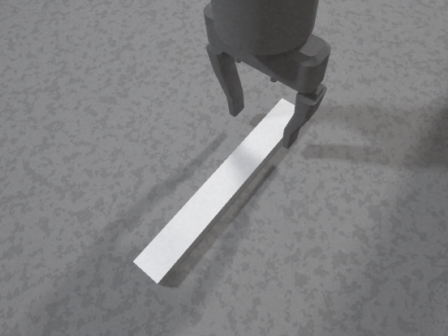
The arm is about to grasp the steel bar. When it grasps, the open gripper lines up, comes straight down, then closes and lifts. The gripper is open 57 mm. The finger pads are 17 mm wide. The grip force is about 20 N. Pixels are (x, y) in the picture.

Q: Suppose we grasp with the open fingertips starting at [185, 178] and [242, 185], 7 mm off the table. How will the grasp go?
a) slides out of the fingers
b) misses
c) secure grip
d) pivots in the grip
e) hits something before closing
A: e
